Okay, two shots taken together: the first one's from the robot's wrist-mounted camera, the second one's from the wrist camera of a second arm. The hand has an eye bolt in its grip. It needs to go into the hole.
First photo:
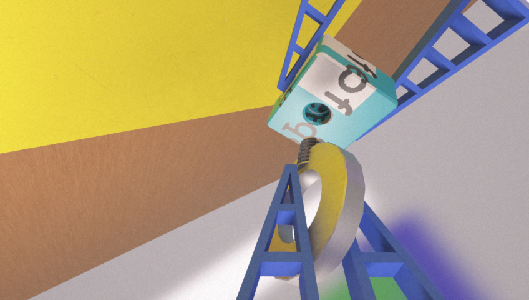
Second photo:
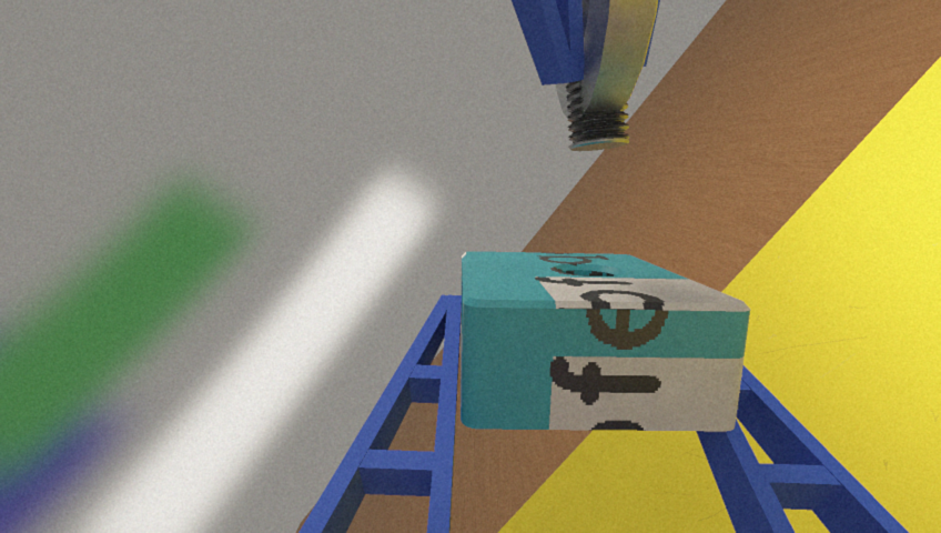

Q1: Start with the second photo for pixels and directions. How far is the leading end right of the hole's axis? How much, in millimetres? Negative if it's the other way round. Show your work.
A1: Leading end at (598, 146), hole at (588, 269)
Gap along the axis ≈ 21.0 mm
Pushed straight in, it lands at (590, 271)
Its miss has a component of 1.6 px right
Scale that way ≈ 5.88 px/mm
Offset = 1.6 / 5.88 = 0.3 mm
Answer: 0.3
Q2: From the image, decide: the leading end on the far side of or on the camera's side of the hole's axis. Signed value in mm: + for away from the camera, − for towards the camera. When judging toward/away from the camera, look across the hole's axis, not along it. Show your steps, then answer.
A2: The second photo: leading end at (598, 146), hole at (588, 269)
The first photo: leading end at (313, 144), hole at (316, 114)
Let g be the gap along the axis, d the offset away from the second photo's camera, and s the offset to the right in the second photo
s ≈ 0.3 mm
In the second photo it looks 20.4 mm out along the axis: 0.99 g + 0.17 d = 20.4
In the first photo it looks 1.2 mm across the axis (right is positive): -0.68 d - 0.74 s = 1.2
Solving: g = 21.0 mm, d = -2.1 mm
Answer: -2.1
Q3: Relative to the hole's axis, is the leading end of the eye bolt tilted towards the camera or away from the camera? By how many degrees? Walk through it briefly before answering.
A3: If it were straight, the eye bolt would be seen about 95° from end-on
It's seen about 97° from end-on
Its rear end leans 97 - 95 = 2° away from the camera, so its leading end points towards the camera
Answer: Towards, 2 degrees
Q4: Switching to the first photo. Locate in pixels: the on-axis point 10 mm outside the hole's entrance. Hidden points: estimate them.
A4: (313, 128)
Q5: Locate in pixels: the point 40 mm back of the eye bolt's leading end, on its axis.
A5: (300, 253)
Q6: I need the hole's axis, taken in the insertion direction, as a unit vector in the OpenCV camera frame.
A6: [0.26, -0.69, 0.67]
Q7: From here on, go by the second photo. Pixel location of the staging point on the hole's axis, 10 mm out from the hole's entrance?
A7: (592, 213)
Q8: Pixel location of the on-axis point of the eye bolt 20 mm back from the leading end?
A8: (593, 19)
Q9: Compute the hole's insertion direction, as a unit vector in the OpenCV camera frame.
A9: [-0.02, 0.98, 0.18]
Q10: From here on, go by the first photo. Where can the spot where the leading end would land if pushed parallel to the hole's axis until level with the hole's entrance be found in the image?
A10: (319, 111)
